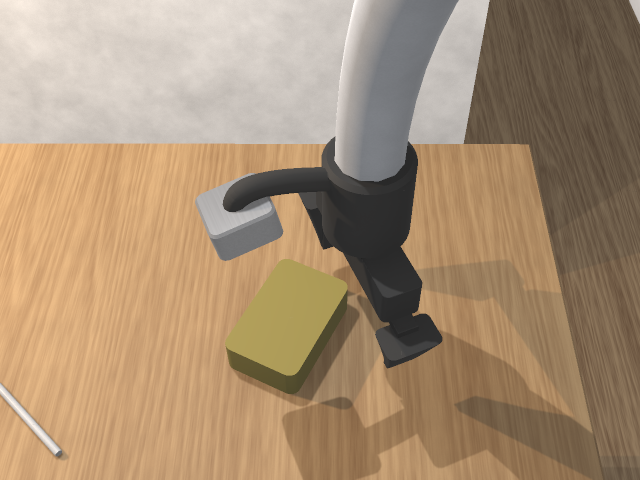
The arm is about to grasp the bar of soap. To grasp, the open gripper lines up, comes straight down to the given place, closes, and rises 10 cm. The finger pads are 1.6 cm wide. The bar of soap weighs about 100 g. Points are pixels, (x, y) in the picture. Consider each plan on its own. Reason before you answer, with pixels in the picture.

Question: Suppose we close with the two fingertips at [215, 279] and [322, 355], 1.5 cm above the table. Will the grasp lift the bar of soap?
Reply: Way in: clear.
The fingers overlap it by 1.1 cm from their tips.
Width at the pads: 5.8 cm
Once gripped, the pads press on it about 5° from head-on.
Weight: about 100 g
Center of mass: [288, 323], 0.6 cm horizontally from the middle of where it's gripped
The pads can hold that.
Answer: Yes

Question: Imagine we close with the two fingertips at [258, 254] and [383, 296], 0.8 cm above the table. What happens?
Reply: Way in: clear.
The fingers overlap it by 1.8 cm from their tips.
They only catch its edge, so the first finger pushes it aside.
Answer: A finger catches its edge, and pushes it aside.

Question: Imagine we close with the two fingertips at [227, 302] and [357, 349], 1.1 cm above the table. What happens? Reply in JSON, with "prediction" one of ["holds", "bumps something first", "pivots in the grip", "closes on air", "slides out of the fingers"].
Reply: Way in: clear.
The fingers overlap it by 1.5 cm from their tips.
Width at the pads: 5.7 cm
Once gripped, the pads press on it head-on.
Weight: about 100 g
Center of mass: [288, 323], 0.1 cm horizontally from the middle of where it's gripped
The pads can hold that.
Answer: {"prediction": "holds"}
